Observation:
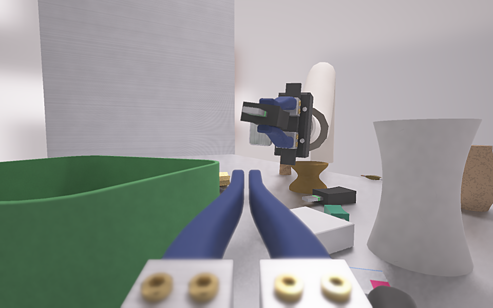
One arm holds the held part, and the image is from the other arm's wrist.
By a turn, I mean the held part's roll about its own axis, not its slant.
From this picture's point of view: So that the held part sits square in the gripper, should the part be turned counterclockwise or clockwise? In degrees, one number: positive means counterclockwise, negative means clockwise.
6
